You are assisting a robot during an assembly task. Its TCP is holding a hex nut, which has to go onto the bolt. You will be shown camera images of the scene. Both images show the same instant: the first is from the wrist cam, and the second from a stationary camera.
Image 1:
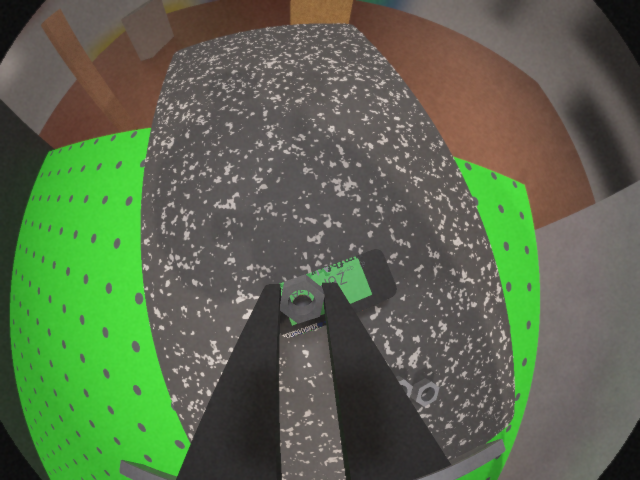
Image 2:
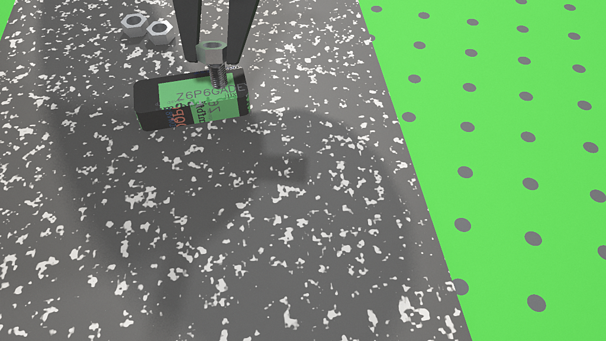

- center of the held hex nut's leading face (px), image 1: (301, 294)
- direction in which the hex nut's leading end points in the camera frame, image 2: [-0.04, 0.86, 0.50]
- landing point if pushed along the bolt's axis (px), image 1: (301, 295)
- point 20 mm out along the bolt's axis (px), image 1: (302, 306)
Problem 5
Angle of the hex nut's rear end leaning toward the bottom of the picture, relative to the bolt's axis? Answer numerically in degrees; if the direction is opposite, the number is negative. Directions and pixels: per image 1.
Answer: 21.9
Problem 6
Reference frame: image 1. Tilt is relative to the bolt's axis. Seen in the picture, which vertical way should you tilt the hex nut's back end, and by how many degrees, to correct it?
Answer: Up, 21.9°
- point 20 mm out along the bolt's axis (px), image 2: (211, 38)
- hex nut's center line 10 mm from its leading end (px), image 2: (212, 45)
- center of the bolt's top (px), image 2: (215, 61)
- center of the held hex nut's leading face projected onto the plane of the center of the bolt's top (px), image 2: (214, 66)
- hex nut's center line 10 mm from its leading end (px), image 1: (301, 302)
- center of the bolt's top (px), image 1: (302, 305)
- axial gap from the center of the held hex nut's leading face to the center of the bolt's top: 6.3 mm
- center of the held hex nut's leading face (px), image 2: (213, 59)
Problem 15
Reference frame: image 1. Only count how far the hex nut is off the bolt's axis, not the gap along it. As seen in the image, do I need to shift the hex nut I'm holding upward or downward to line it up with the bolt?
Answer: downward
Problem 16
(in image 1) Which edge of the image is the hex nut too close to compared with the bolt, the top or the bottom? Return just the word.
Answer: top
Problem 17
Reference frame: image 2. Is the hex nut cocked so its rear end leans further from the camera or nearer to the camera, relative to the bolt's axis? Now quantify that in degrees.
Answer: further, 20.8 deg
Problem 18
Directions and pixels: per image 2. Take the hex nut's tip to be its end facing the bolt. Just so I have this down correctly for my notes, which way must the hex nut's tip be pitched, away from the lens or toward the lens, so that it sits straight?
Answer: Away
